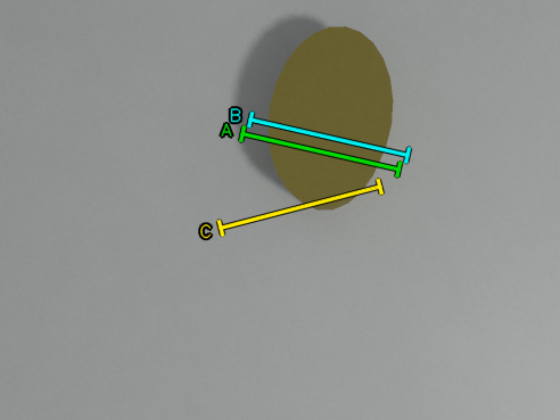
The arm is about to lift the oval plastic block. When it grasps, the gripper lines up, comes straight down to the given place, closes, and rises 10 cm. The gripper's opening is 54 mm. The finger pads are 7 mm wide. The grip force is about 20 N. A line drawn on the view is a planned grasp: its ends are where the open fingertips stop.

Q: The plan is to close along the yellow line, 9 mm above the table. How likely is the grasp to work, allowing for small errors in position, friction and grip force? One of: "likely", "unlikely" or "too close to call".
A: unlikely
